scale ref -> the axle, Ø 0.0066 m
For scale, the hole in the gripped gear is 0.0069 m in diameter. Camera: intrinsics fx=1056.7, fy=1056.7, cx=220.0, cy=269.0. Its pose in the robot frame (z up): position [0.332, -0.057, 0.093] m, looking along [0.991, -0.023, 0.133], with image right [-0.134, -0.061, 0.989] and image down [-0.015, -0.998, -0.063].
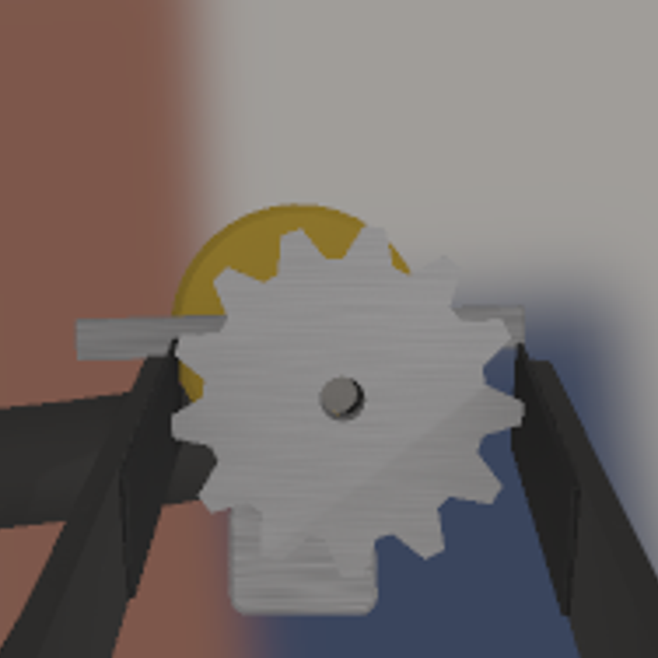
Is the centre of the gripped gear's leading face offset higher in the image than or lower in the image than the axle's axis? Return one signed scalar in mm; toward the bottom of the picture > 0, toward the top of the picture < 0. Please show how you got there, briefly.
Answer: Leading end at (342, 393), axle at (337, 393)
Gap along the axis ≈ 9.9 mm
Pushed straight on, it lands at (337, 385)
Its miss has a component of 7.8 px toward the top of the picture
Scale that way ≈ 5.73 px/mm
Offset = 7.8 / 5.73 = 1.4 mm
Answer: -1.4
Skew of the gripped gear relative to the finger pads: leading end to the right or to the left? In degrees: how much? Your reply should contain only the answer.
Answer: 0 deg
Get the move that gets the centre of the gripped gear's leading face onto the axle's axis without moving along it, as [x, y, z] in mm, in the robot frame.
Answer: [0.0, -1.4, -0.1]
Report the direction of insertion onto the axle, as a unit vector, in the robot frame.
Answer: [0.99, 0.00, 0.16]
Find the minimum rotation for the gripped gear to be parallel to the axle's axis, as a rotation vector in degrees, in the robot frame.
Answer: [-1, 5, 4]
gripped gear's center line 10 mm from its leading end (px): (342, 398)
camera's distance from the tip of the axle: 18.6 cm
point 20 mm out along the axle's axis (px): (348, 412)
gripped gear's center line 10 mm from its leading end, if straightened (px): (348, 403)
